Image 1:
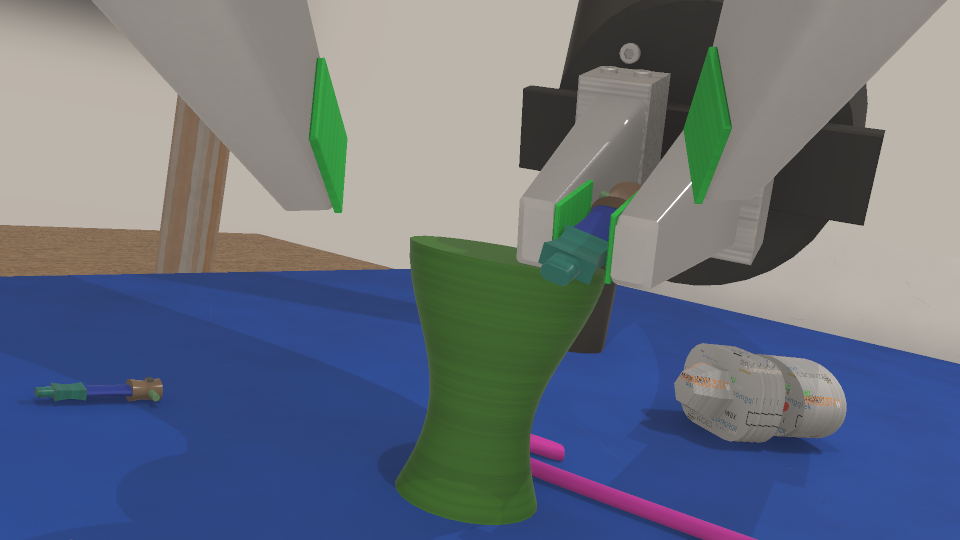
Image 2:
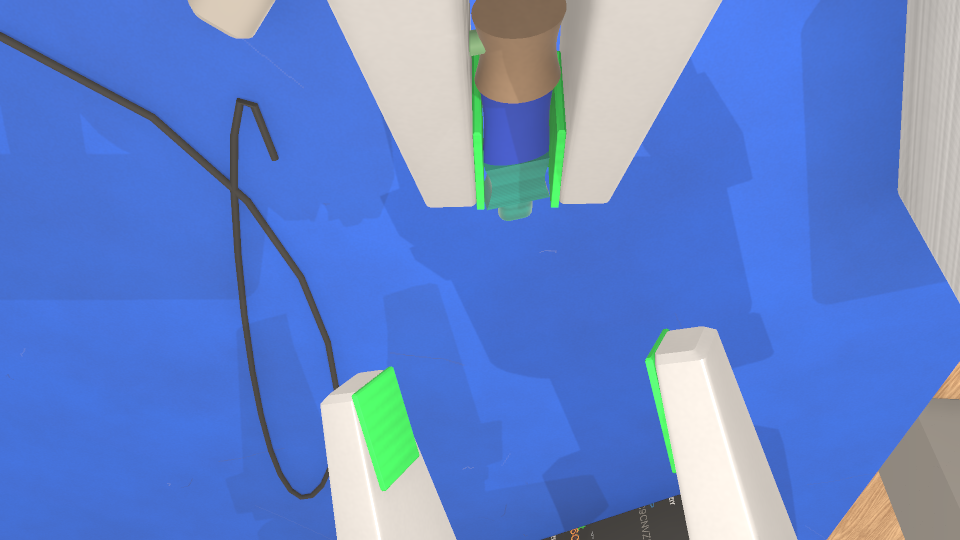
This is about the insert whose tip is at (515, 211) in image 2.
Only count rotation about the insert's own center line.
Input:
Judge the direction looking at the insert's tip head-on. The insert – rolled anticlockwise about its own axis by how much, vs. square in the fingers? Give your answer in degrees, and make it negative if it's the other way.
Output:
-12

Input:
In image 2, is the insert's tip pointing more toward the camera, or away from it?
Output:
away

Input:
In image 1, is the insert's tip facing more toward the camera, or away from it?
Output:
toward
